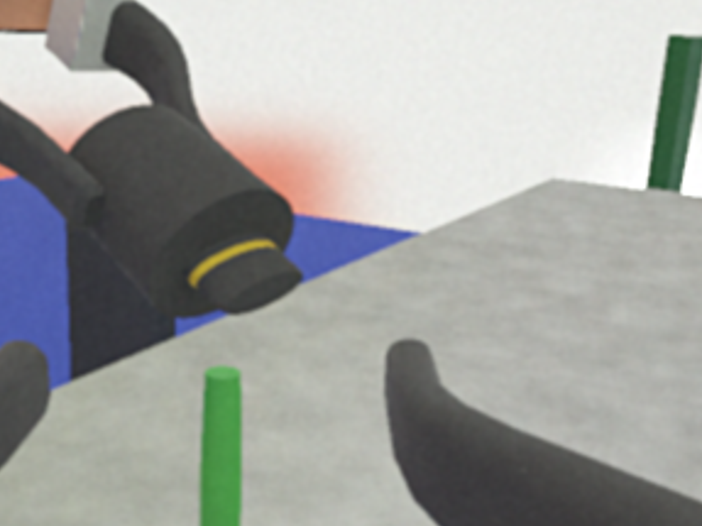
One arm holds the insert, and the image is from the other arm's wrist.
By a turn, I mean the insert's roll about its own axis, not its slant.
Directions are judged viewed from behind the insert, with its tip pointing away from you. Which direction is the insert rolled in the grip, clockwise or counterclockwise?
clockwise
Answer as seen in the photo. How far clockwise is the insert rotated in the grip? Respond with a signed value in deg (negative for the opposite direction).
-11
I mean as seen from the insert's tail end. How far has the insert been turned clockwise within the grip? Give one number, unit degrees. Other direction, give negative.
11
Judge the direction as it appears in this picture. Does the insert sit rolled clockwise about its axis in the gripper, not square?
no
